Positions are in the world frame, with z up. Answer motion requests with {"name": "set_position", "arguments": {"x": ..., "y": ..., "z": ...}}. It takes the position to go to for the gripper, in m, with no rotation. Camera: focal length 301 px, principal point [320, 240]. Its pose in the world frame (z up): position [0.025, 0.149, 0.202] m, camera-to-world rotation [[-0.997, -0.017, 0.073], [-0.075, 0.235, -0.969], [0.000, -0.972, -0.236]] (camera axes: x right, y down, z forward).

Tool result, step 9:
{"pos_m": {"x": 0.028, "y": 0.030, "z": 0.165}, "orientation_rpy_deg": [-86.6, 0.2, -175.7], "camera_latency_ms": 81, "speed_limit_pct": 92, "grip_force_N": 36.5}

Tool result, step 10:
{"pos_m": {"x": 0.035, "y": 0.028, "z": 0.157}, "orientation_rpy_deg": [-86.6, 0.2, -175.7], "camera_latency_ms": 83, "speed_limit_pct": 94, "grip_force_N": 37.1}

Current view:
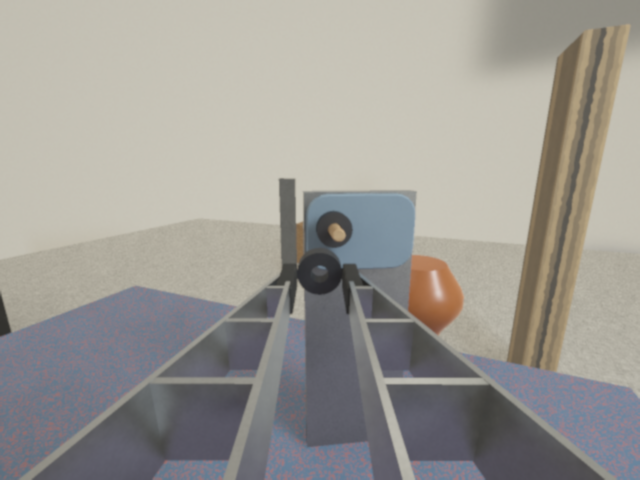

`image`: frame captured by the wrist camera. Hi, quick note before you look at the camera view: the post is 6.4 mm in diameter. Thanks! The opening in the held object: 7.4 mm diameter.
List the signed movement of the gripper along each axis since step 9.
{"x": 0.007, "y": -0.002, "z": -0.008}
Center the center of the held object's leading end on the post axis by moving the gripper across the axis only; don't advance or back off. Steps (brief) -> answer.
Now at {"x": 0.035, "y": 0.028, "z": 0.157}
Move by {"x": -0.011, "y": -0.002, "z": 0.011}
x: 0.035 - 0.011 = 0.024
y: 0.028 - 0.002 = 0.026
z: 0.157 + 0.011 = 0.168
So: {"name": "set_position", "arguments": {"x": 0.024, "y": 0.026, "z": 0.168}}
